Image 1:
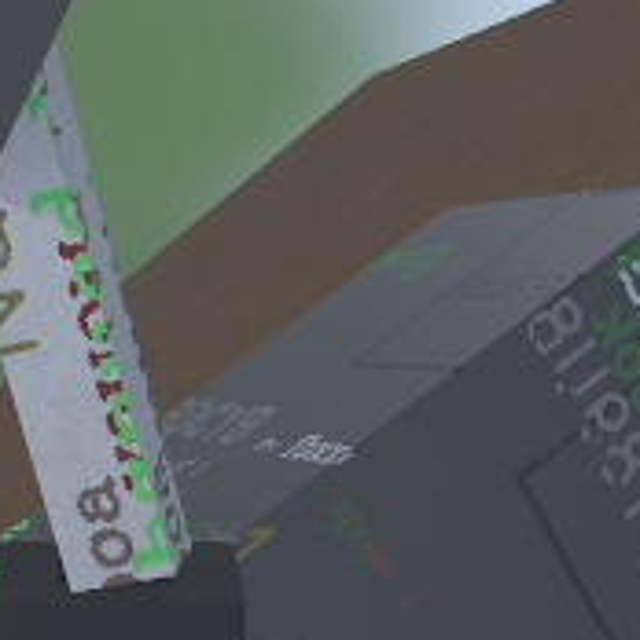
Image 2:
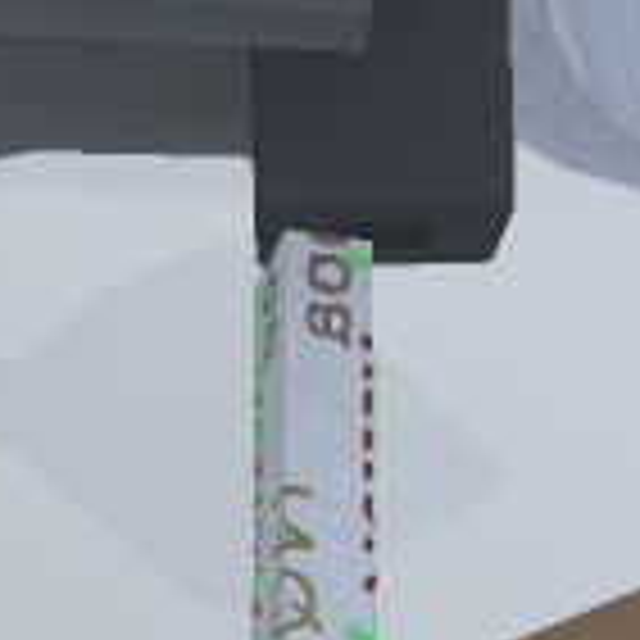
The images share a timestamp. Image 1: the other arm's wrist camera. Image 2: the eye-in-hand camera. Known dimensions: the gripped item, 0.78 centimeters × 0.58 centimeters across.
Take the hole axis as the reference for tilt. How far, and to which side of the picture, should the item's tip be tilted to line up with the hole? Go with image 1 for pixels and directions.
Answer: 15° to the left
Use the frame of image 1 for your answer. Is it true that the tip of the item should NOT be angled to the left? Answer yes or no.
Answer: no
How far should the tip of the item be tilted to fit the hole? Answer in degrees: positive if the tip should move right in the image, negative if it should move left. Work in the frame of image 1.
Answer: -15°
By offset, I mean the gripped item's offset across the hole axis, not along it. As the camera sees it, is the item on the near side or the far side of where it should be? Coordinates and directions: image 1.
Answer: the near side
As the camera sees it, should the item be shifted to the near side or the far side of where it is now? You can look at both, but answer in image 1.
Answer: the far side
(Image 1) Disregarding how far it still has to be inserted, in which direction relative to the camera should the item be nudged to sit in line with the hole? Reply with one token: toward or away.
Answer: away
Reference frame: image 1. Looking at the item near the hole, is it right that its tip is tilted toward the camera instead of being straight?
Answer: No
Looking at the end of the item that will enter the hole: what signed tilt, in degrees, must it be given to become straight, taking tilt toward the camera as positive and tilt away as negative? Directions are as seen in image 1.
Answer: 2°
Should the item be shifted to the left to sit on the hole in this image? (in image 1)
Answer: Yes
